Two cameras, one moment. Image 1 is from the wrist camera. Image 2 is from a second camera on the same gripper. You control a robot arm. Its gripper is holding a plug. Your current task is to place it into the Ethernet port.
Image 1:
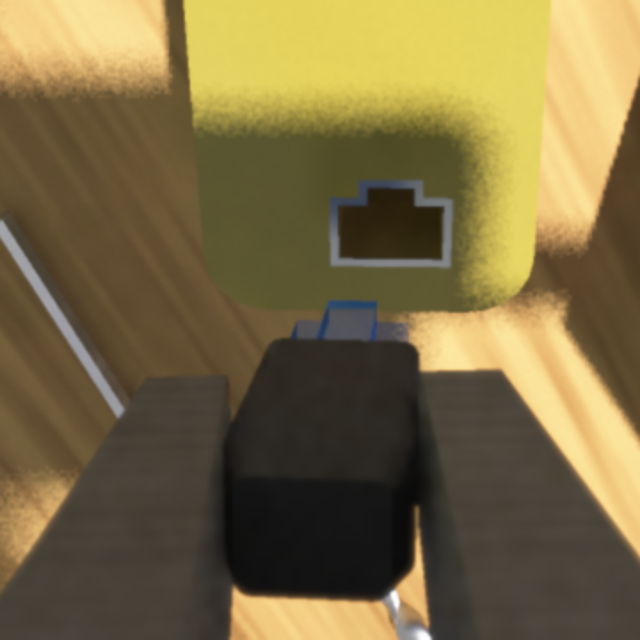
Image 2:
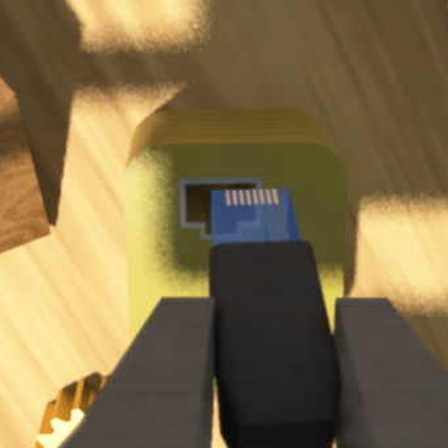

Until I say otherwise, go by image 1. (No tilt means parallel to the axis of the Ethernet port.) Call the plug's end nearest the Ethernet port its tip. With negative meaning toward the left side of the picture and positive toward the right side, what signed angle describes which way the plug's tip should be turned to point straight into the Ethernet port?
-2°

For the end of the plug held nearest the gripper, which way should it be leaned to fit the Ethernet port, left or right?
right

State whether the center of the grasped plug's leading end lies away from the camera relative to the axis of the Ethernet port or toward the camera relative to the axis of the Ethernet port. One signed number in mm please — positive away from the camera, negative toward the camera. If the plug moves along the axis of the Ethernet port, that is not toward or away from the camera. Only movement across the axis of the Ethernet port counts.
5.5

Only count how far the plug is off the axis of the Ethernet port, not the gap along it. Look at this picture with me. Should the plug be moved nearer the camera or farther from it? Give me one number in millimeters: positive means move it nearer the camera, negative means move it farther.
+5.5 mm

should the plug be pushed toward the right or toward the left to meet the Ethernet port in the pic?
toward the right

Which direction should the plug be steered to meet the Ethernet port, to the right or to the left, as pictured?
It should be steered to the right.

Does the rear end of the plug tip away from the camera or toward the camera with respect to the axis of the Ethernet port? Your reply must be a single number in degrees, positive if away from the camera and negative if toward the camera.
-17

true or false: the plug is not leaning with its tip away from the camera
false
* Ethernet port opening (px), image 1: (390, 232)
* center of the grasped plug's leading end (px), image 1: (352, 351)
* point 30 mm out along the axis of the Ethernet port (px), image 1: (387, 386)
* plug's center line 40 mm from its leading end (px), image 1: (317, 510)
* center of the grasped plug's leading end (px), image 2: (249, 205)
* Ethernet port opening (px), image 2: (220, 202)
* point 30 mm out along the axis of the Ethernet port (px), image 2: (229, 275)
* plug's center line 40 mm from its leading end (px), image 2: (281, 413)
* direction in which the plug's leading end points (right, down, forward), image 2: [-0.10, -0.61, 0.79]
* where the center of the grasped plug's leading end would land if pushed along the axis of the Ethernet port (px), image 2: (242, 172)
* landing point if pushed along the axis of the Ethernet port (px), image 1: (358, 272)

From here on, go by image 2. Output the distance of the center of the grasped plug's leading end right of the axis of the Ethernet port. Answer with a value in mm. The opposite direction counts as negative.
4.5

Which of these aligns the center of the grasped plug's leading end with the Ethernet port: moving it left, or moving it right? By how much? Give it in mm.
left, 4.5 mm
